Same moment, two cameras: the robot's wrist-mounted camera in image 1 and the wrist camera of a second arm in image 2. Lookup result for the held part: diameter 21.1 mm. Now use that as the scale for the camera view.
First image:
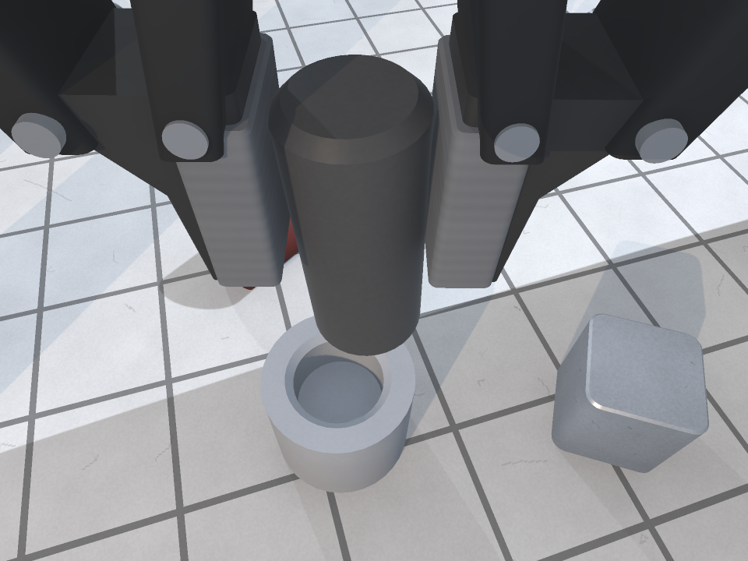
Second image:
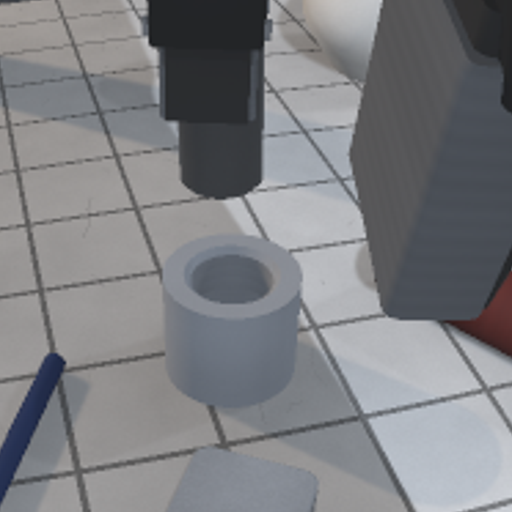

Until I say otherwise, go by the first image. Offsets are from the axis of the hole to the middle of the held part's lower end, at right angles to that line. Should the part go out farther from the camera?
Yes

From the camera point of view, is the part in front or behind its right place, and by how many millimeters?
In front, 4 mm

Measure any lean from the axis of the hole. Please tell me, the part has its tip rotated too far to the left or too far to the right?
Too far to the right.

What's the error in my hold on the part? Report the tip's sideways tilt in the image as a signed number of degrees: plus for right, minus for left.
3°

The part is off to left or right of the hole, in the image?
Right
